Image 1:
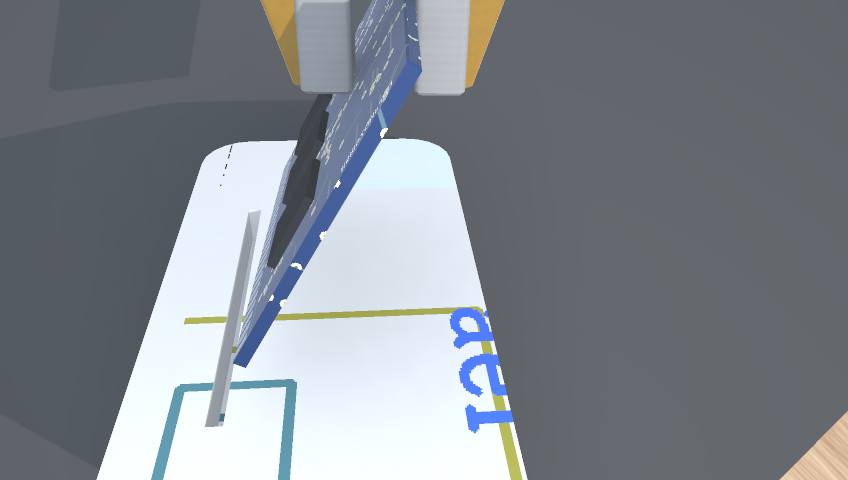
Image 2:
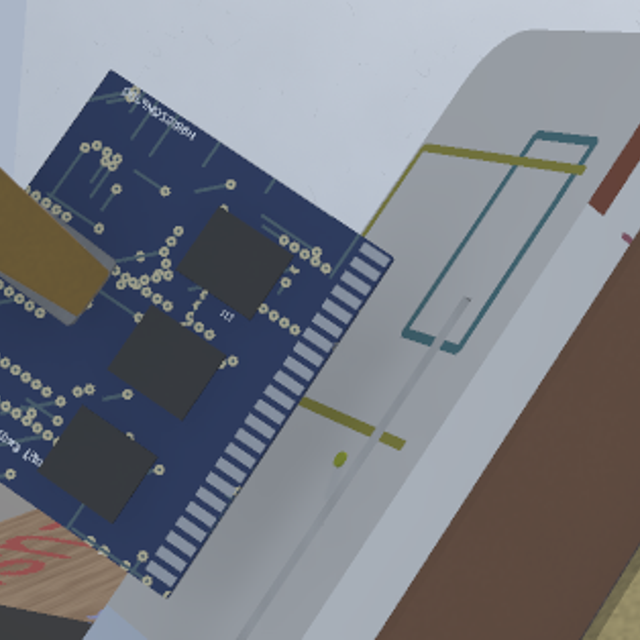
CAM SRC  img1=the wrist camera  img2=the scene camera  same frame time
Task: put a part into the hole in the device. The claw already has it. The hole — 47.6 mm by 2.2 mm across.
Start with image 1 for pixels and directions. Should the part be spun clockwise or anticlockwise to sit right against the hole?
anticlockwise

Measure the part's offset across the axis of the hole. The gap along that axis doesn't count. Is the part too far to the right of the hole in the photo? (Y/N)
Y

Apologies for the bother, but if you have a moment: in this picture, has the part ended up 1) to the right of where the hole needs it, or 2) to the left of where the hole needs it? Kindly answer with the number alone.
1
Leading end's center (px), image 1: (268, 250)
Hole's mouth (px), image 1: (238, 298)
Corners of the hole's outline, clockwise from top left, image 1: (248, 210), (261, 209), (223, 426), (204, 427)
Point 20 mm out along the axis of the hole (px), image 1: (218, 182)
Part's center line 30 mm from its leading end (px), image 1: (364, 74)
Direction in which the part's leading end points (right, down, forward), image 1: [-0.50, 0.73, 0.47]
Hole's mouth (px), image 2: (355, 467)
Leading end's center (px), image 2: (283, 426)
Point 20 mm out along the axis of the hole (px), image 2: (227, 371)
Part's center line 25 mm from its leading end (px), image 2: (108, 306)
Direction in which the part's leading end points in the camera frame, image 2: [0.83, 0.54, -0.13]
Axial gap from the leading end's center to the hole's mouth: 8 mm
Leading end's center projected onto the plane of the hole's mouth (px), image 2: (333, 463)
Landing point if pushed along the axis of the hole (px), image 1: (273, 293)

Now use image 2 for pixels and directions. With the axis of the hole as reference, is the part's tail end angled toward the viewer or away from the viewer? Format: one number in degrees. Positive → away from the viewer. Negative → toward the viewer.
29

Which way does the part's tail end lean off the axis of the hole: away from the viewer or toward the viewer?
Away
